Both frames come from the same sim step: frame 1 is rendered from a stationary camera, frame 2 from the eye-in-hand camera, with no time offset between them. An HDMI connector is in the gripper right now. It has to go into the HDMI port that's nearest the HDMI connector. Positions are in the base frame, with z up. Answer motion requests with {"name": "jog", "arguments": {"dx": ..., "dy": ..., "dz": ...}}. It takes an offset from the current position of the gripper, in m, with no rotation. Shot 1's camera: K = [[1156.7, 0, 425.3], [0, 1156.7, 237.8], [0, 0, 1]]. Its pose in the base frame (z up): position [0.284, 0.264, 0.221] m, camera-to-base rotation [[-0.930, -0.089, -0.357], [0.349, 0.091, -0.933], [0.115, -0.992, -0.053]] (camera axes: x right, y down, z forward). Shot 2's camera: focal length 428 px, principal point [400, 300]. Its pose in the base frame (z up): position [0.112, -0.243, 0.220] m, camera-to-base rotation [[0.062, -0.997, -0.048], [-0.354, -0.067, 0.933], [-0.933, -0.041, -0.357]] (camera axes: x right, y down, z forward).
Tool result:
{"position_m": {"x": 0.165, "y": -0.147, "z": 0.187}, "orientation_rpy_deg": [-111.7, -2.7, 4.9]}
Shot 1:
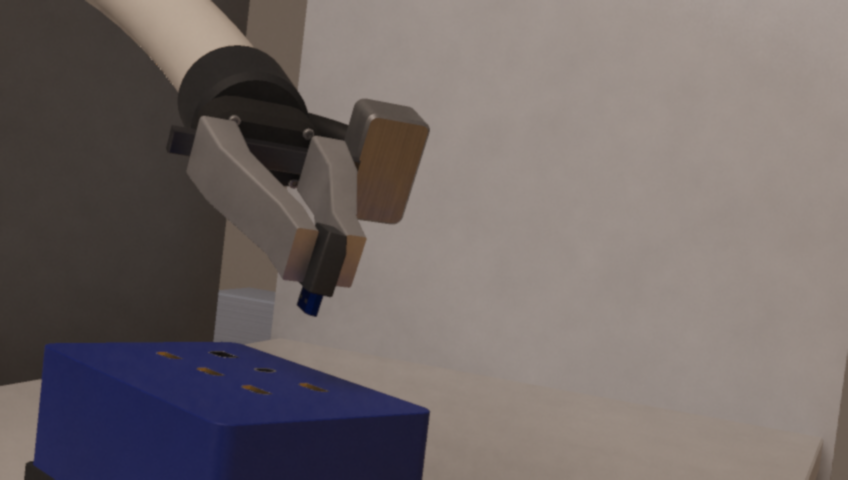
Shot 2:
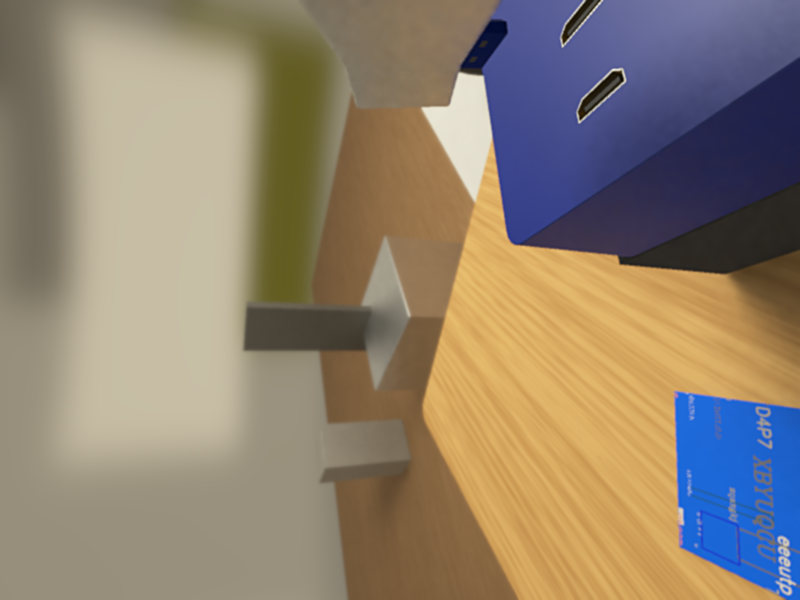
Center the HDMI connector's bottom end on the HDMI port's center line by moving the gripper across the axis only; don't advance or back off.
{"name": "jog", "arguments": {"dx": -0.007, "dy": -0.003, "dz": 0.000}}
